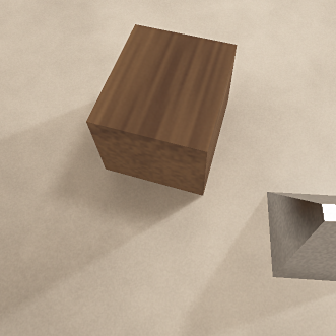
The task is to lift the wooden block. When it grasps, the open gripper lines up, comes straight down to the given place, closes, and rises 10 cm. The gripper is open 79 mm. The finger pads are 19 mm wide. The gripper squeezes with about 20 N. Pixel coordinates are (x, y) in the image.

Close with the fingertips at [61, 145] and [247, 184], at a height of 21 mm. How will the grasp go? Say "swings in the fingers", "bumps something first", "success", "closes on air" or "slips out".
success
